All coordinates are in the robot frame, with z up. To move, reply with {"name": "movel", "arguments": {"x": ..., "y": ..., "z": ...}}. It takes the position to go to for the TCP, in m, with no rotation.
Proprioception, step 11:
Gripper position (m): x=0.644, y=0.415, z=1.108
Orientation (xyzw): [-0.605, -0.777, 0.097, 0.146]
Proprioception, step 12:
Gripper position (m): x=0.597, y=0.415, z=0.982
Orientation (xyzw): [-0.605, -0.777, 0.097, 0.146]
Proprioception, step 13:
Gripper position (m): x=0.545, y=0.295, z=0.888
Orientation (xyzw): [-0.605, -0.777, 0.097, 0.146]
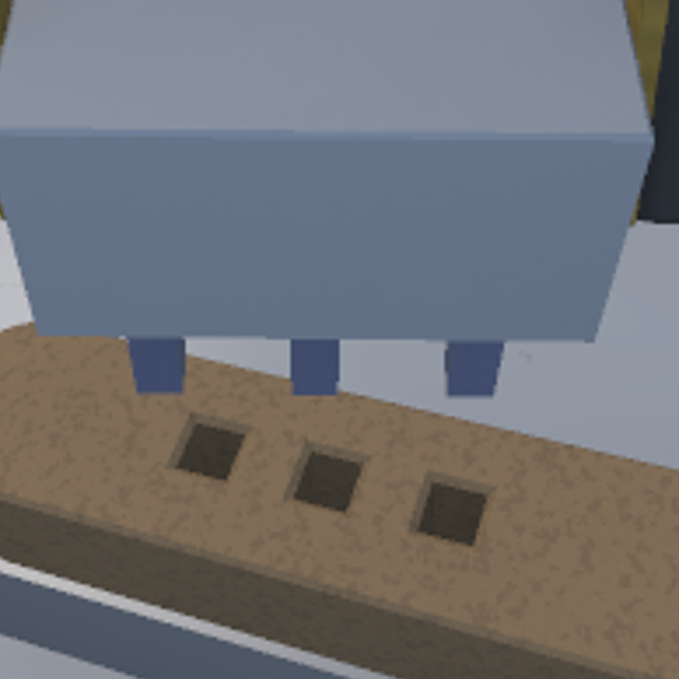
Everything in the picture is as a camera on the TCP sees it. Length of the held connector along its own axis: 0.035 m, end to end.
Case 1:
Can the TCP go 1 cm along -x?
{"name": "movel", "arguments": {"x": 0.535, "y": 0.295, "z": 0.888}}
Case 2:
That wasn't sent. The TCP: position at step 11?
x=0.644, y=0.415, z=1.108
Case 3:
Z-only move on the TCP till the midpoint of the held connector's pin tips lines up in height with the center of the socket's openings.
{"name": "movel", "arguments": {"x": 0.545, "y": 0.295, "z": 0.865}}
